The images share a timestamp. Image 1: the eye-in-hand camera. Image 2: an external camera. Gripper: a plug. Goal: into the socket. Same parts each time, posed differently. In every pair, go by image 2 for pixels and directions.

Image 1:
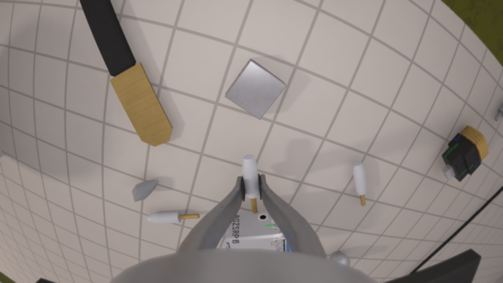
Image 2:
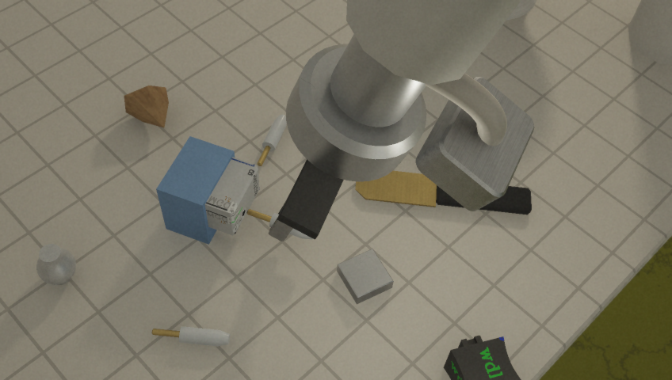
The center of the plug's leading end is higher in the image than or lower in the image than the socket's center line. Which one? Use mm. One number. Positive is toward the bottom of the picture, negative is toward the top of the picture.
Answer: -2.0
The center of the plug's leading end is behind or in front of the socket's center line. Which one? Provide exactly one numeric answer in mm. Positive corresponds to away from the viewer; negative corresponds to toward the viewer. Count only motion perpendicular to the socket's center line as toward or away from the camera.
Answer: 7.8
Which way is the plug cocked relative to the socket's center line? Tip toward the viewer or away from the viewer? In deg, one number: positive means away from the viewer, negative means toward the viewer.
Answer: 0.0
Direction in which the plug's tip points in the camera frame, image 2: [-0.93, -0.32, 0.17]

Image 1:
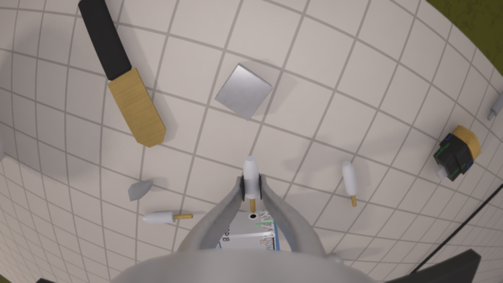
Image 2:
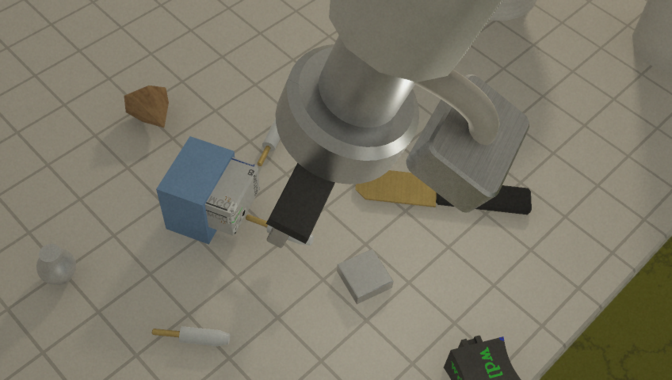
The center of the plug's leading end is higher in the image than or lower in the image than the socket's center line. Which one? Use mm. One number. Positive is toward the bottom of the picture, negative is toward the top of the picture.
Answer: 1.6
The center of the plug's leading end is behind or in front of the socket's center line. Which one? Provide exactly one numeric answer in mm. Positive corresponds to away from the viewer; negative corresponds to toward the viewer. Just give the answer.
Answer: 2.7
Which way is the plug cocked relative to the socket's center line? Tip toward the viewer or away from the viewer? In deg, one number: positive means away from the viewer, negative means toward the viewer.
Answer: 6.5
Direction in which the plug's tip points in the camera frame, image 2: [-0.91, -0.31, 0.28]
